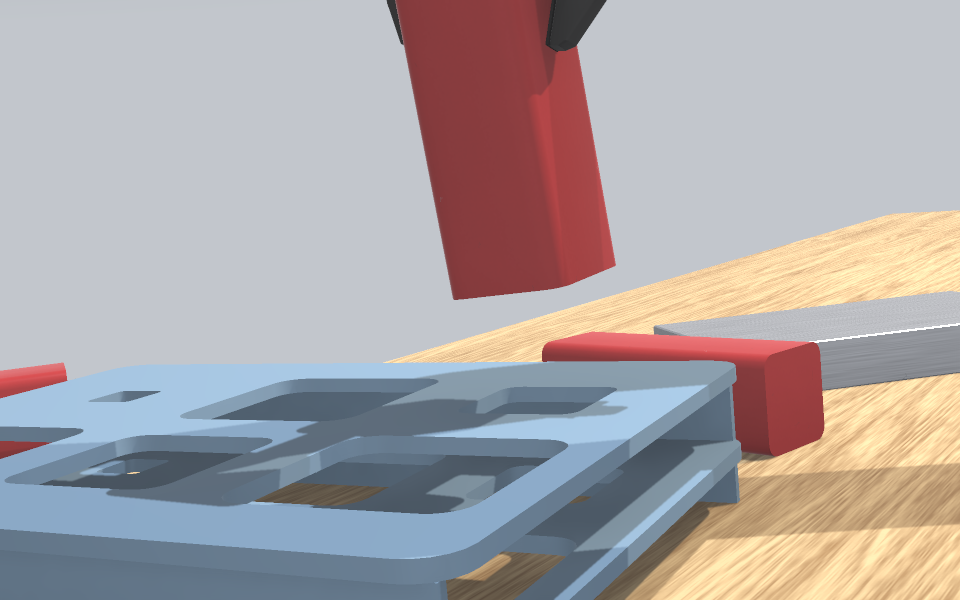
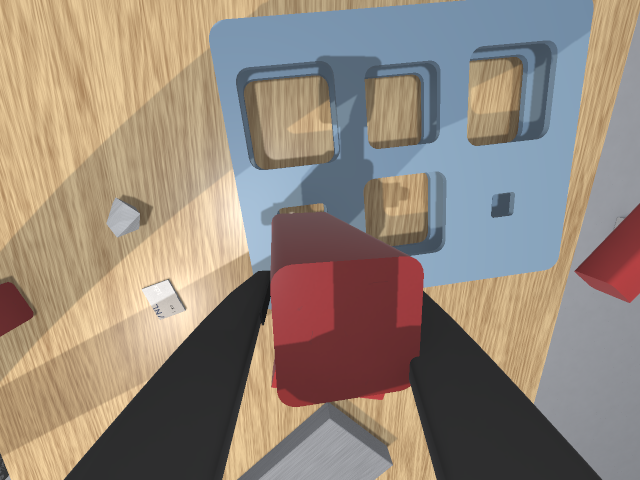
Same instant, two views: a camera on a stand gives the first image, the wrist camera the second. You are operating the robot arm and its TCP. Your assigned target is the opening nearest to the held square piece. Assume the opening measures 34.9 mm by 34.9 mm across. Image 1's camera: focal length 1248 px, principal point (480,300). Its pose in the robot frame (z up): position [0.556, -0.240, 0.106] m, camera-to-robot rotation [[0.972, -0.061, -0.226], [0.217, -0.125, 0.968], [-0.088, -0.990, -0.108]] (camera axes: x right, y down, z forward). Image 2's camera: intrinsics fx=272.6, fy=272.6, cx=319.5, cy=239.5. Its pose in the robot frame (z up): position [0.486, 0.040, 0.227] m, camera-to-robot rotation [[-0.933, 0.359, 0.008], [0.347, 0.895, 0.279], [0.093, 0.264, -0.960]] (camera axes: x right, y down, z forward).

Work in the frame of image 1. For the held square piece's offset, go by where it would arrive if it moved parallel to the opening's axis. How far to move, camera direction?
1.4 mm away from the camera.
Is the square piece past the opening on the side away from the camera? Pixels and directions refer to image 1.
No
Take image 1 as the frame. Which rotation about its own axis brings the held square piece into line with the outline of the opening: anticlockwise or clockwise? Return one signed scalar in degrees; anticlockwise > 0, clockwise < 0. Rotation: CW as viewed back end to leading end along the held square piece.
5
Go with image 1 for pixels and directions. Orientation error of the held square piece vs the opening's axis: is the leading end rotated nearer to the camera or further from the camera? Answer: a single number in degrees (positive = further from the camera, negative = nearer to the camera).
1
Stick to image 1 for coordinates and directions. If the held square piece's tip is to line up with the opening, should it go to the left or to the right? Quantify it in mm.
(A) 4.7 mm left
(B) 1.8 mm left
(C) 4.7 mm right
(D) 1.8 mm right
B
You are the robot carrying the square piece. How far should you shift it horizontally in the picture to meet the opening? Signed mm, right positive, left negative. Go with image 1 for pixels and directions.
-1.8 mm
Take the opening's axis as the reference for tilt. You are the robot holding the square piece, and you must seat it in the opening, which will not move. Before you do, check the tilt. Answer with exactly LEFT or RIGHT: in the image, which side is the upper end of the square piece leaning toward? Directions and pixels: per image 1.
LEFT
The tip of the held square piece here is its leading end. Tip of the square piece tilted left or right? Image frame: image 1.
Right
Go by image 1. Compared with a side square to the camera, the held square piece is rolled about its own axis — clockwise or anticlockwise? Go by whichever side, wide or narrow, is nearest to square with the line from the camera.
clockwise
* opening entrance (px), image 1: (538,399)
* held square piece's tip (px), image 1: (535,281)
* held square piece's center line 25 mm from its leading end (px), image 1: (518,188)
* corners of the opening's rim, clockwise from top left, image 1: (450,413), (507,386), (622,387), (573,414)
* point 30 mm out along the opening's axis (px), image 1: (529,288)
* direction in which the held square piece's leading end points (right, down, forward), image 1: [0.19, 0.98, 0.12]
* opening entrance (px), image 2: (304,230)
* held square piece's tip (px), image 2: (302,242)
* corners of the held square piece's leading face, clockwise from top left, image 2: (271,214), (331,211), (332,268), (274,272)
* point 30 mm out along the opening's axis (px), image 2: (306,241)
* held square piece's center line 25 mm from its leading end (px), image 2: (308,252)
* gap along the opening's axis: 31.8 mm
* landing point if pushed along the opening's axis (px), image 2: (301,230)
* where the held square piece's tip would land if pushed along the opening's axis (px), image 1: (545,400)
